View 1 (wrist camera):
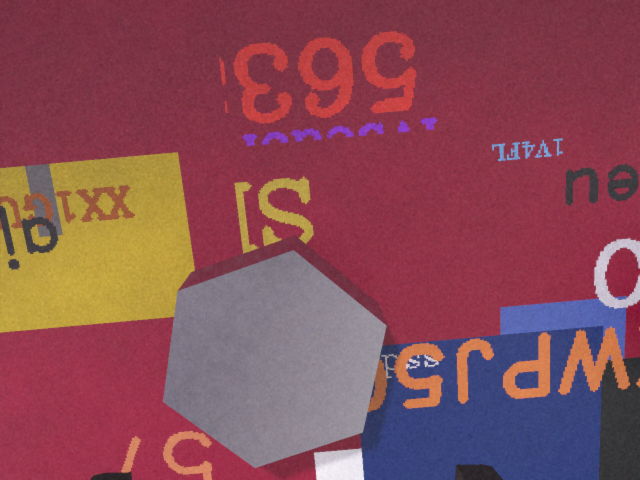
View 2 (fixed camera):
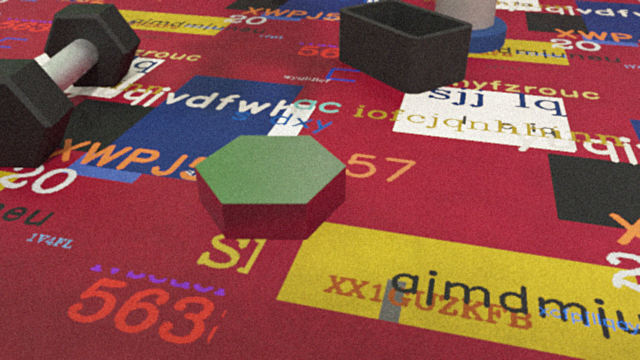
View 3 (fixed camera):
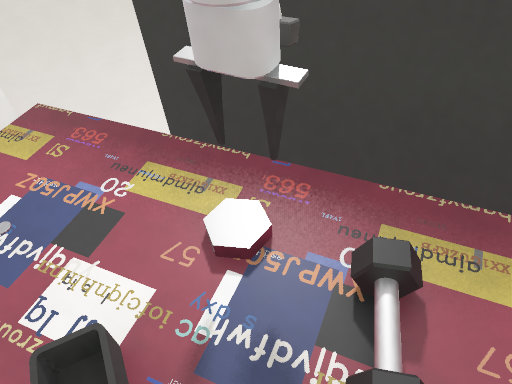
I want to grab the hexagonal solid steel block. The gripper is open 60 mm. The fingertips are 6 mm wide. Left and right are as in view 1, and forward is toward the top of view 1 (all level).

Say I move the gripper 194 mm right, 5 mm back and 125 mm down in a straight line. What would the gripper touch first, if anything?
The dumbbell
